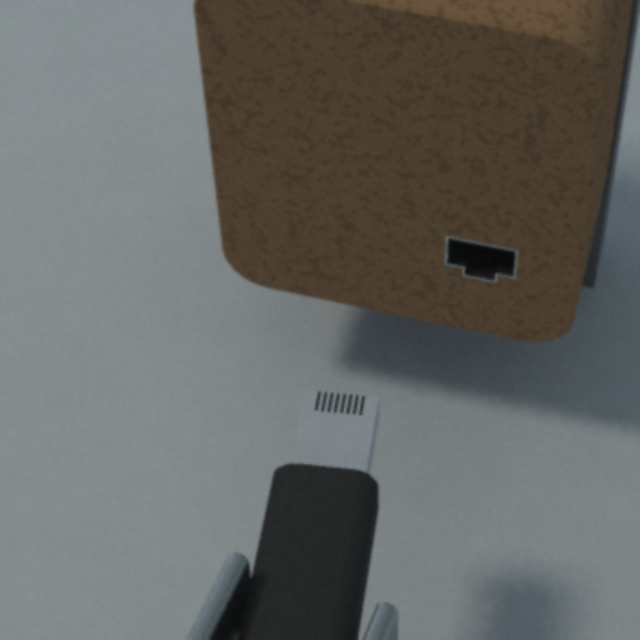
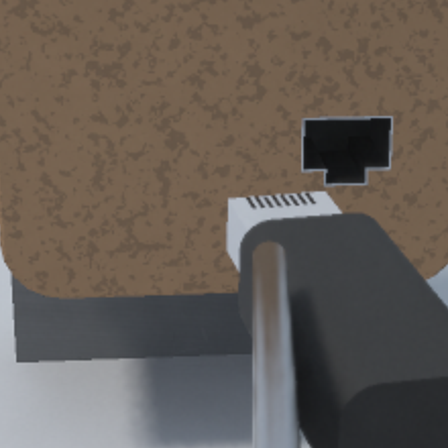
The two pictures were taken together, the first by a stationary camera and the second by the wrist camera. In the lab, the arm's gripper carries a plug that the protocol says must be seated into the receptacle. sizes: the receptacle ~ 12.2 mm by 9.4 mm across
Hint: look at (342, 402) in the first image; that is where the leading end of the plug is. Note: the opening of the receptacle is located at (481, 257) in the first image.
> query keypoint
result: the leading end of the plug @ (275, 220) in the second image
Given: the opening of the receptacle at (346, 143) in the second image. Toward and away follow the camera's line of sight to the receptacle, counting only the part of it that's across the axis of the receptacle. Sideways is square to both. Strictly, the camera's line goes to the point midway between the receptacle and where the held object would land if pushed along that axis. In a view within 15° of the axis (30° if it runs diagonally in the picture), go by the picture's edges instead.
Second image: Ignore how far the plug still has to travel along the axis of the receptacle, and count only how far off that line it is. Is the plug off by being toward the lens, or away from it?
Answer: Toward the lens, 8.1 mm.

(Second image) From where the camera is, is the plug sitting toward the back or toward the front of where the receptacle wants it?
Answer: front

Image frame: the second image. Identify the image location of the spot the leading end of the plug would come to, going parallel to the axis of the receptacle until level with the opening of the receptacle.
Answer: (243, 130)

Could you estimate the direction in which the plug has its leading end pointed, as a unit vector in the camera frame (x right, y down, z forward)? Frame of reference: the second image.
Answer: [-0.23, -0.43, 0.88]

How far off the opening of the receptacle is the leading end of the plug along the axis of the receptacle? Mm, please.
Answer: 36.2 mm

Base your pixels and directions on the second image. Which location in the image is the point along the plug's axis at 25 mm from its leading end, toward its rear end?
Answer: (335, 310)

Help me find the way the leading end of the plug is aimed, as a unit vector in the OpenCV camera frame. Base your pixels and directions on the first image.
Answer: [0.09, -0.72, 0.69]

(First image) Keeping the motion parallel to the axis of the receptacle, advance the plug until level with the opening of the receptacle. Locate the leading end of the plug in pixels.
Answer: (401, 232)

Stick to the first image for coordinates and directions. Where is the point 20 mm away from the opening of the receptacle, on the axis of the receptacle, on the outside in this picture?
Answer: (454, 348)

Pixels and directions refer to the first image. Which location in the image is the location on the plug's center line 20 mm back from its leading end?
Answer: (321, 517)

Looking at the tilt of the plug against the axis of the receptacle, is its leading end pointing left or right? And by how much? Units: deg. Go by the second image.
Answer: Left, 6 degrees

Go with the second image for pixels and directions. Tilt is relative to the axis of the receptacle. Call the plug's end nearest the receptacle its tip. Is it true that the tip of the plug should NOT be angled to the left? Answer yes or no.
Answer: yes

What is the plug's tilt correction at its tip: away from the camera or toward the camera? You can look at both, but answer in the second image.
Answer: The tip needs 5° away from the camera.

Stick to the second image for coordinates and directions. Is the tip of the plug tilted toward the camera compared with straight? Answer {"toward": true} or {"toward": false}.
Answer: {"toward": true}

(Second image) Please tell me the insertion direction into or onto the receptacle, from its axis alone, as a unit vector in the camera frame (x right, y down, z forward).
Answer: [-0.10, -0.41, 0.91]

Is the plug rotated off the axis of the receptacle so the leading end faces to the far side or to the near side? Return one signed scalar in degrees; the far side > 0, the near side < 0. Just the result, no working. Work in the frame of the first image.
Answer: 0

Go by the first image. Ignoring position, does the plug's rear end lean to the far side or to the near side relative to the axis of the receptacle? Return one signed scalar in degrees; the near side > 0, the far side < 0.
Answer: 0

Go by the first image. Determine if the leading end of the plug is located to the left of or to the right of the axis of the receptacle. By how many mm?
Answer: Left, 14.6 mm
